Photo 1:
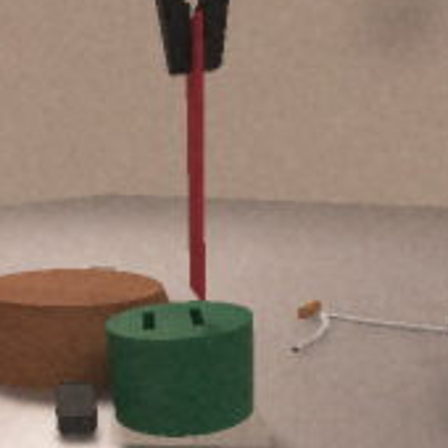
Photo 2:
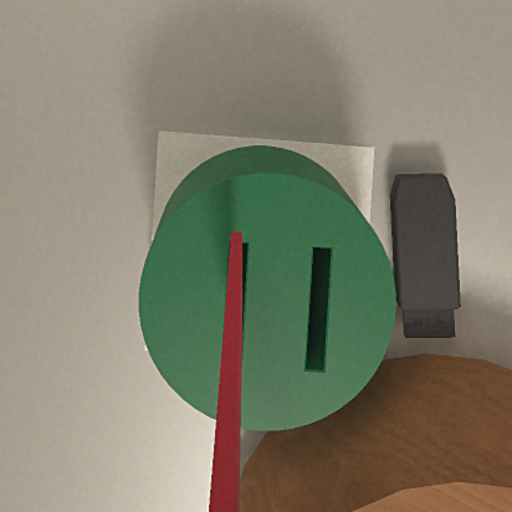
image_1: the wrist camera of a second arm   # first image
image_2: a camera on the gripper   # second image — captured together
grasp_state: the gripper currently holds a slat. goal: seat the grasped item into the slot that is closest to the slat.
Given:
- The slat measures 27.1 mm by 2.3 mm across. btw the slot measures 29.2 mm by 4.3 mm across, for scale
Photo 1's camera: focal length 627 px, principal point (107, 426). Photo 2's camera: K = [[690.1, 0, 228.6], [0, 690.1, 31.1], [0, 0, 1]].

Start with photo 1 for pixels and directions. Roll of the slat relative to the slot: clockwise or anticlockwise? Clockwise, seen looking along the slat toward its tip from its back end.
Anticlockwise

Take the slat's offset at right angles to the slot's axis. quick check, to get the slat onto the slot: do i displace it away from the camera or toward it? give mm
away from the camera, 7 mm

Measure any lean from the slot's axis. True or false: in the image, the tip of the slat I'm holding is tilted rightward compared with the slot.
False

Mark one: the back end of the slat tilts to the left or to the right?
right

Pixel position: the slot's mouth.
(196, 316)

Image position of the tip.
(197, 293)

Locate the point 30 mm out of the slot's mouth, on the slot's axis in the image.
(193, 242)

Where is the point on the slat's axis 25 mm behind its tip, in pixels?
(196, 228)

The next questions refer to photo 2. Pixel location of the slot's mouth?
(235, 304)

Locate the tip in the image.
(236, 292)

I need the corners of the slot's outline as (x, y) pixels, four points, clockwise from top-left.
(230, 242), (248, 243), (240, 365), (222, 364)

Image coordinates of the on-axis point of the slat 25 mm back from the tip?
(234, 343)

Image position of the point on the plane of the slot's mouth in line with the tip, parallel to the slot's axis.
(236, 274)

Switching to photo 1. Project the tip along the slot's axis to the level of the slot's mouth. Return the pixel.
(198, 320)

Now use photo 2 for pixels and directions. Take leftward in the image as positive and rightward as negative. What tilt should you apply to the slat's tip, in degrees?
2°

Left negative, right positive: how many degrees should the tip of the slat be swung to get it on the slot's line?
-2°
